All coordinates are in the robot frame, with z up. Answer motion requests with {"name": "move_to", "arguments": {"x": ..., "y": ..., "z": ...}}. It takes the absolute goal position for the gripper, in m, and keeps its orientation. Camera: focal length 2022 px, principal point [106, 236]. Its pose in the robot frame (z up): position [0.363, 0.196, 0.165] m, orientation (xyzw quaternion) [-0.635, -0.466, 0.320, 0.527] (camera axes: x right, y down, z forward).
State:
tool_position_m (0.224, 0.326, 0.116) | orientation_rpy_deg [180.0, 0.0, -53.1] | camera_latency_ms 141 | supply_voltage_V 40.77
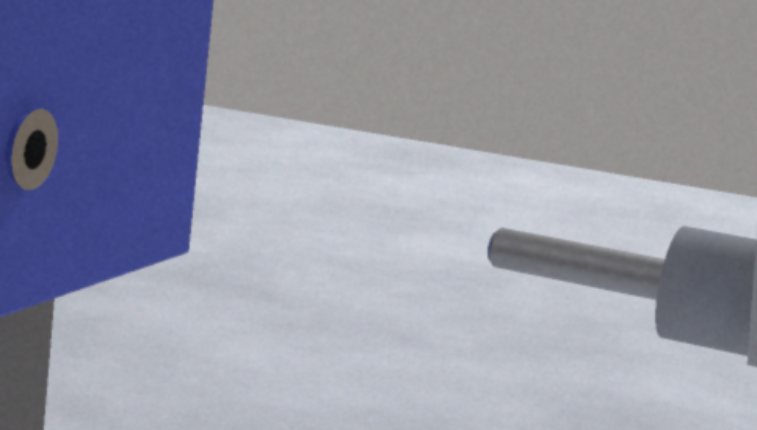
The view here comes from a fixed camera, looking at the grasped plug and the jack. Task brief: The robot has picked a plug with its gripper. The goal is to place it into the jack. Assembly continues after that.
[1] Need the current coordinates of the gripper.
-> (0.224, 0.326, 0.116)
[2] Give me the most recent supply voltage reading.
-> 40.77 V
